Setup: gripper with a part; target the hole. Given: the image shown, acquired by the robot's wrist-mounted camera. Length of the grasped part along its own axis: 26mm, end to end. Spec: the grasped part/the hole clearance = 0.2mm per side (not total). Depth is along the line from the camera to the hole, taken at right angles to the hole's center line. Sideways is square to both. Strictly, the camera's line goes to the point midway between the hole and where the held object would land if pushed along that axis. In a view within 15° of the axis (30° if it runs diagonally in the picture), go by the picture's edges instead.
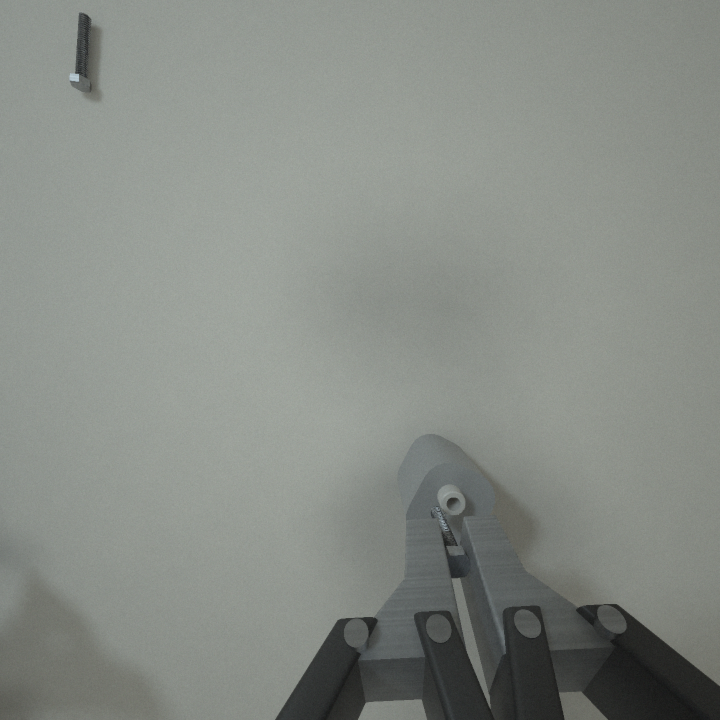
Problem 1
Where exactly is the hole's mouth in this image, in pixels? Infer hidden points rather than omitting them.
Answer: (453, 504)

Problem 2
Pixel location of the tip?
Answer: (436, 511)

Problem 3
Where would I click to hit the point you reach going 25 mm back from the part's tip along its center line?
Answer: (456, 563)

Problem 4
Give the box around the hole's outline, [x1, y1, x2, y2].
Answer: [446, 497, 460, 510]

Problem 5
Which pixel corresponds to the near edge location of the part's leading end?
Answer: (434, 506)

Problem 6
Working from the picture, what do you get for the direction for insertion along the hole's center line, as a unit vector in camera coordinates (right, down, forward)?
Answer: [0.02, -0.07, 1.00]

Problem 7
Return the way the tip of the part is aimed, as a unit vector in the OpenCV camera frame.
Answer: [0.02, -0.07, 1.00]

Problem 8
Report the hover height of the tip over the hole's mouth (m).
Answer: 0.0029 m

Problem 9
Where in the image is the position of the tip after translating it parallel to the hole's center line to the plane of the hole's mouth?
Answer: (434, 507)

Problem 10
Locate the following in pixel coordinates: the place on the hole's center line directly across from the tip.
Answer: (455, 508)
